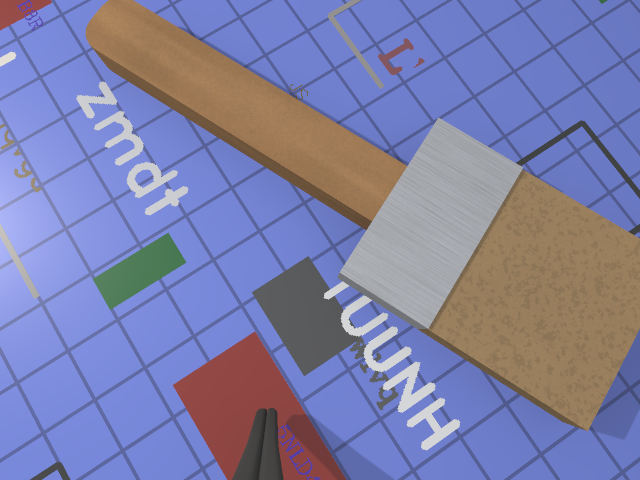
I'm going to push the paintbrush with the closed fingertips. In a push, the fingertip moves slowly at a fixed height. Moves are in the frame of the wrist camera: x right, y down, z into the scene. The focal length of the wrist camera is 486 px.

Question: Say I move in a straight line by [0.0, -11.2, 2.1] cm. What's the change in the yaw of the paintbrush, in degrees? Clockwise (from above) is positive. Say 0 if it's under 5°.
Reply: 23
